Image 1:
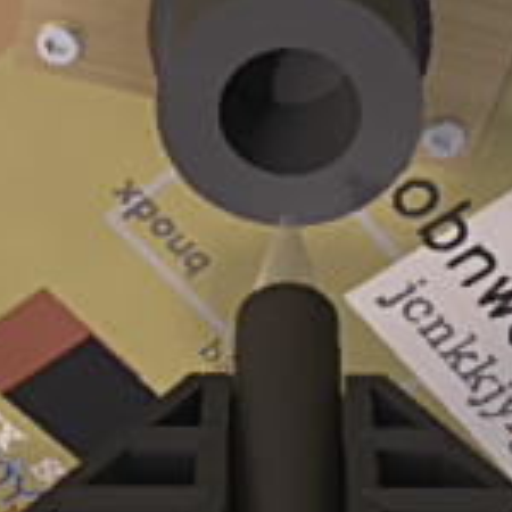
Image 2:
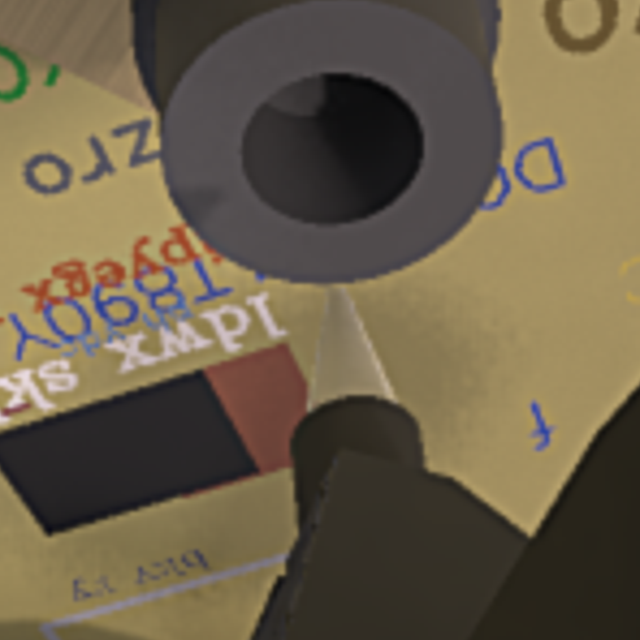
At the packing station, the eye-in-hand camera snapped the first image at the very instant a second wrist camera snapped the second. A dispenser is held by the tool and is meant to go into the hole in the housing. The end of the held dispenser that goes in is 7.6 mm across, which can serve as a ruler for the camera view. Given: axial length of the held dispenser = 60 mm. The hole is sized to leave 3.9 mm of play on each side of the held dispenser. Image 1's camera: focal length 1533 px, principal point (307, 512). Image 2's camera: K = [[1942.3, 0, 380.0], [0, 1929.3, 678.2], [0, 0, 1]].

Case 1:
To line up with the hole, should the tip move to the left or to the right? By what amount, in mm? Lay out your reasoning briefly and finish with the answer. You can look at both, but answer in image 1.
Tip at (287, 221), hole at (289, 114)
Gap along the axis ≈ 18.5 mm
Pushed straight in, it lands at (288, 124)
Its miss has a component of 1.5 px to the left
Scale that way ≈ 9.28 px/mm
Offset = 1.5 / 9.28 = 0.2 mm
Answer: Right, 0.2 mm

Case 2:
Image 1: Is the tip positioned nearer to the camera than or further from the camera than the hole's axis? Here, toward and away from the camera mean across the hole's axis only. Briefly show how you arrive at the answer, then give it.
Image 1: tip at (287, 221), hole at (289, 114)
Image 2: tip at (336, 292), hole at (332, 151)
Let g be the gap along the axis, d the offset away from image 1's camera, and s the offset to the right in image 1
s ≈ -0.2 mm
In image 1 it looks 10.4 mm out along the axis: 0.5 g + 0.87 d = 10.4
In image 2 it looks 10.5 mm out along the axis: 0.6 g - 0.34 d + 0.72 s = 10.5
Solving: g = 18.5 mm, d = 1.3 mm
Answer: Further
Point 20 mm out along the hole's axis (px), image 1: (289, 219)
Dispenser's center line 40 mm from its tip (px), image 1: (286, 501)
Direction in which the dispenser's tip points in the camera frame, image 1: [-0.01, -0.70, 0.71]
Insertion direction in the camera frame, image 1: [-0.01, -0.70, 0.71]
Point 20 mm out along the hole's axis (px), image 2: (353, 310)
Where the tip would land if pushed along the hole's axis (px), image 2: (318, 146)
